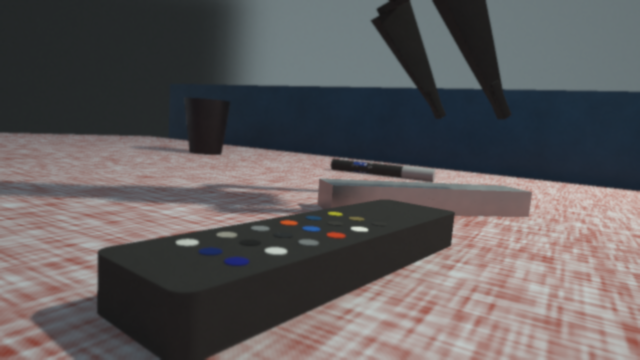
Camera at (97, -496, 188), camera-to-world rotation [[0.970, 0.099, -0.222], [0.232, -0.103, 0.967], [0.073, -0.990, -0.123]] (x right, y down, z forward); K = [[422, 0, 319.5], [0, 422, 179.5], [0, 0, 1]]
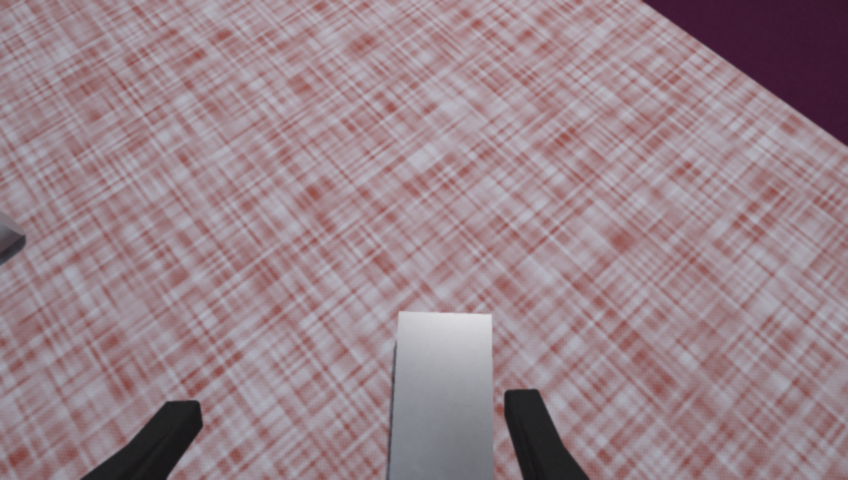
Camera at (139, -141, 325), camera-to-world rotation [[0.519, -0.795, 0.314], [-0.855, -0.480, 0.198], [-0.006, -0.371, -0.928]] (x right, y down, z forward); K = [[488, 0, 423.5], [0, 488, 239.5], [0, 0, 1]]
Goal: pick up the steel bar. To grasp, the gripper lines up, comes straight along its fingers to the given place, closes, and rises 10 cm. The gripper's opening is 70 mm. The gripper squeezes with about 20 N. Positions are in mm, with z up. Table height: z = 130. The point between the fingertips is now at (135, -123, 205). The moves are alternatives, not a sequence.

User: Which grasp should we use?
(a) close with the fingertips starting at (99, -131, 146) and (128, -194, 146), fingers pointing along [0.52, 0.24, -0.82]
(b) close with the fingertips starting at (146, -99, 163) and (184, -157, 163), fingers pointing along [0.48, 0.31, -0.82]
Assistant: (a)

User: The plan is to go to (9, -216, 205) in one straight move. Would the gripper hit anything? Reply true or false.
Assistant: false

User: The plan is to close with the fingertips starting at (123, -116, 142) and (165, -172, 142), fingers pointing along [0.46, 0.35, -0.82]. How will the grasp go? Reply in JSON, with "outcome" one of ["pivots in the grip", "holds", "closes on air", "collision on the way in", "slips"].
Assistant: {"outcome": "pivots in the grip"}

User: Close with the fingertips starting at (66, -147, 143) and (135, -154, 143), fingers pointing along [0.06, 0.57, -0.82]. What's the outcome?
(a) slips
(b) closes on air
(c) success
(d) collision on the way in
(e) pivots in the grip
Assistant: d

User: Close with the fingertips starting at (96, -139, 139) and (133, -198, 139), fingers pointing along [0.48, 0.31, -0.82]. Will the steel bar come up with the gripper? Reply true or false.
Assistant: true

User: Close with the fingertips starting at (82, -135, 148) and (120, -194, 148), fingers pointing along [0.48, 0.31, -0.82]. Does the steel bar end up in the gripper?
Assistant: Yes.

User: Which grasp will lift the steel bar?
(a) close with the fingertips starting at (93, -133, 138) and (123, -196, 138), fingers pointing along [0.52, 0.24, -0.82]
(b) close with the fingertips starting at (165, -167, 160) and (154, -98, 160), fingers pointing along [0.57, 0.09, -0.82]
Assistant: (a)

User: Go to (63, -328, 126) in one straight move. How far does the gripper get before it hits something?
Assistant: About 162 mm
